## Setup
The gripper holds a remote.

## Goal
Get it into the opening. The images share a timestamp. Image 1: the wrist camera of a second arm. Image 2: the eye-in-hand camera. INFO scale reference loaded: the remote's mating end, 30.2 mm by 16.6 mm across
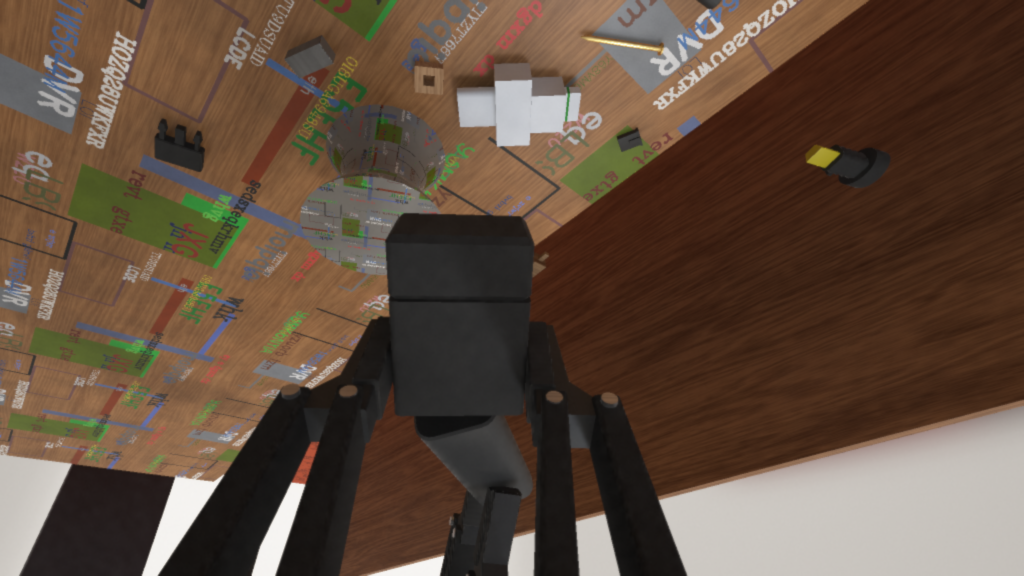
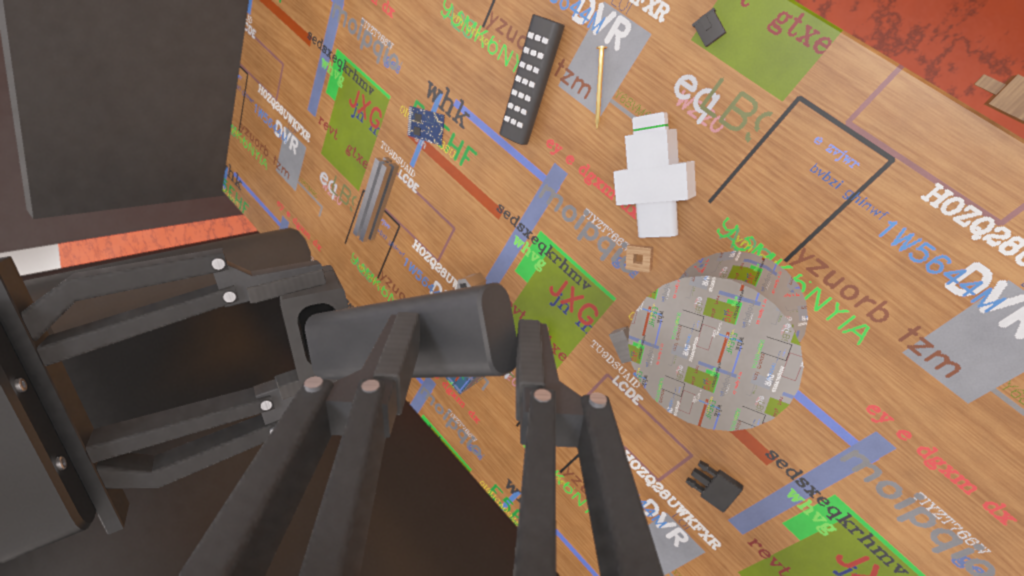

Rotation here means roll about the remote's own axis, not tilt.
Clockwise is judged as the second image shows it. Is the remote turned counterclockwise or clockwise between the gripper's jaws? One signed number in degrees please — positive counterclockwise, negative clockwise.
21.3

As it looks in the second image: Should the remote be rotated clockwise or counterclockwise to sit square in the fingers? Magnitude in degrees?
Clockwise, 21.3°

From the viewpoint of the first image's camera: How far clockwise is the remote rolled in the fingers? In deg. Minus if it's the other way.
21.3

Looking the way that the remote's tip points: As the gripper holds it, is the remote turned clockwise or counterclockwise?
Counterclockwise

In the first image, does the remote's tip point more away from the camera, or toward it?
Toward
